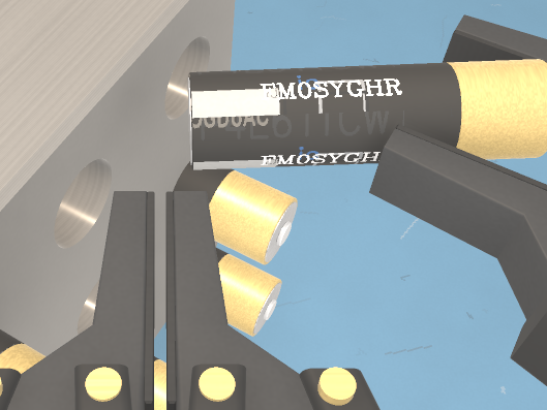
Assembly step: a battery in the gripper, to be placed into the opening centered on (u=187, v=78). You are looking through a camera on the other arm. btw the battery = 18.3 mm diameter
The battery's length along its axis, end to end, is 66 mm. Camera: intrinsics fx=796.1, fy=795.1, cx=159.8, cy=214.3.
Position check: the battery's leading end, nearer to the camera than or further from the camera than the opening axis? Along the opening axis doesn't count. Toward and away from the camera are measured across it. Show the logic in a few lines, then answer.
Tip at (189, 121), opening at (187, 78)
Gap along the axis ≈ 12.1 mm
Pushed straight in, it lands at (135, 97)
Its miss has a component of 40.4 px nearer to the camera
Scale that way ≈ 1.86 px/mm
Offset = 40.4 / 1.86 = 21.7 mm
Answer: nearer

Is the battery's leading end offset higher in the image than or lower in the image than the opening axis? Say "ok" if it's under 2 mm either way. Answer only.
lower

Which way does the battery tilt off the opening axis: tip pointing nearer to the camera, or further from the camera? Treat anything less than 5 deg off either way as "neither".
nearer

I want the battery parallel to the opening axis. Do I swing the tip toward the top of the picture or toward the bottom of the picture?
up

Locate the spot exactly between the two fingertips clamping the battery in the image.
(418, 100)

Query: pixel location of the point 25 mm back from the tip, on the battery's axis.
(322, 116)

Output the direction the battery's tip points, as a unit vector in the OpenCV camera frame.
[-1.00, 0.03, 0.02]

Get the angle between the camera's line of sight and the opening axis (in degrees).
69

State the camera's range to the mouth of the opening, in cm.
17.6 cm

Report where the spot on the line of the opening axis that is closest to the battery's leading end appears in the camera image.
(236, 99)
